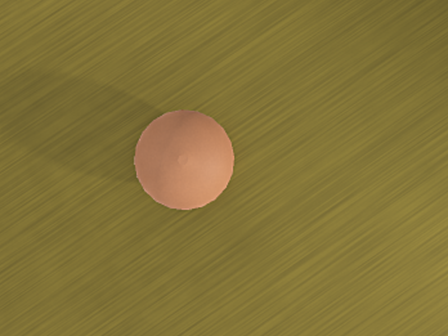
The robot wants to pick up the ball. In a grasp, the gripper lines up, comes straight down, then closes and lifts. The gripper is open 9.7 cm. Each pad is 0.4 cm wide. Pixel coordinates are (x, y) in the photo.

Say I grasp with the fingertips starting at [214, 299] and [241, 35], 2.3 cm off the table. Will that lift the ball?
No
